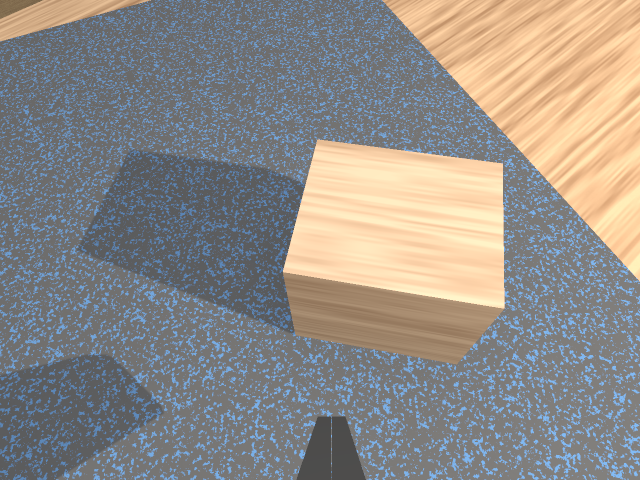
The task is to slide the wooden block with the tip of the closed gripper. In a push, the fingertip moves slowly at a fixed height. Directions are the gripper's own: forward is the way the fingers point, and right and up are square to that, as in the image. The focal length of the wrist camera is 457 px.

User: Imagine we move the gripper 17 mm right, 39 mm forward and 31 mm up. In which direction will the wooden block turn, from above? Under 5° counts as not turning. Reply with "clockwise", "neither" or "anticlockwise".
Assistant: neither

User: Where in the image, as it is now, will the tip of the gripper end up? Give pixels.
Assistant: (385, 270)

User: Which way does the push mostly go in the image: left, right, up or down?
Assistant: up
